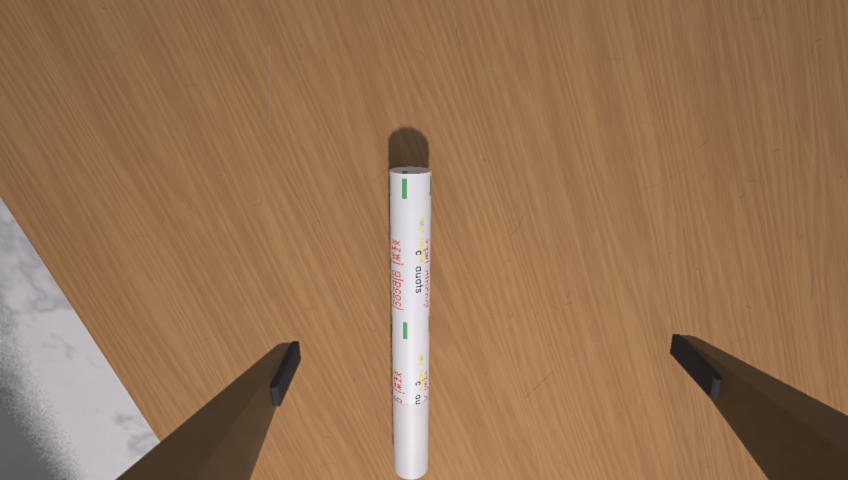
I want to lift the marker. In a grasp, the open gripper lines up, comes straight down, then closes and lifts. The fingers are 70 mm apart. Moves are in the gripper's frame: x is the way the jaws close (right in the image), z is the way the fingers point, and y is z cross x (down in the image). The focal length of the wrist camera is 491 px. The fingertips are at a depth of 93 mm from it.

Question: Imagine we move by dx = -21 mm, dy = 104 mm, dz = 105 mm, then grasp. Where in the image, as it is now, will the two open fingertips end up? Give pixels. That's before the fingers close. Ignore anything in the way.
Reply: [333, 430] and [485, 428]

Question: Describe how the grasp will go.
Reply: It's held firmly, and lifts cleanly.

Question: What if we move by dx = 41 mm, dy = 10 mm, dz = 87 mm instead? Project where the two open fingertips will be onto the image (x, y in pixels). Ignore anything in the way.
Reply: [472, 247] and [666, 243]
